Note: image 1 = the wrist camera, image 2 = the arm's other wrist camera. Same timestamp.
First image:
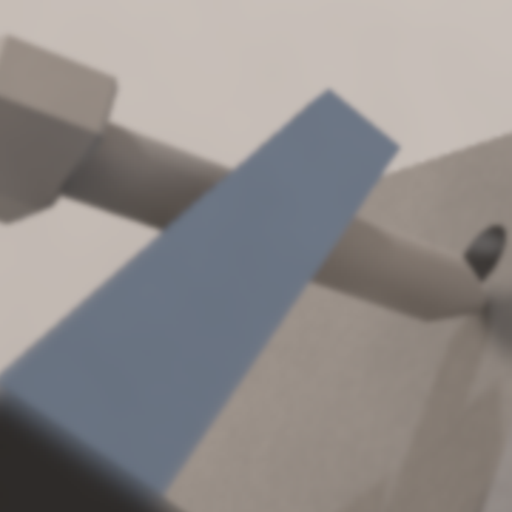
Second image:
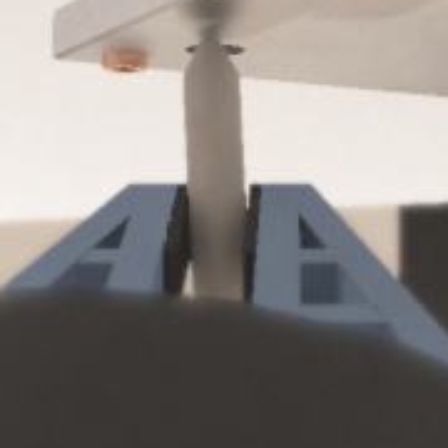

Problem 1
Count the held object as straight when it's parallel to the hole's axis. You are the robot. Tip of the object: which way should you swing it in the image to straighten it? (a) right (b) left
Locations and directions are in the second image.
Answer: a

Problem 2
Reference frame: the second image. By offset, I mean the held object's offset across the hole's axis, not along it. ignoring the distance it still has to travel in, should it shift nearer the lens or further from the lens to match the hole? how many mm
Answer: further from the lens, 5 mm

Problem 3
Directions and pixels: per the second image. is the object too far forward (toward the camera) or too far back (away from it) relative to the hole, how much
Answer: too far forward, 5 mm

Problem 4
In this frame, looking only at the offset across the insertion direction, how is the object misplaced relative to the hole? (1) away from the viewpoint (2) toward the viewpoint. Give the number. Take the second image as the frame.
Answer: 2
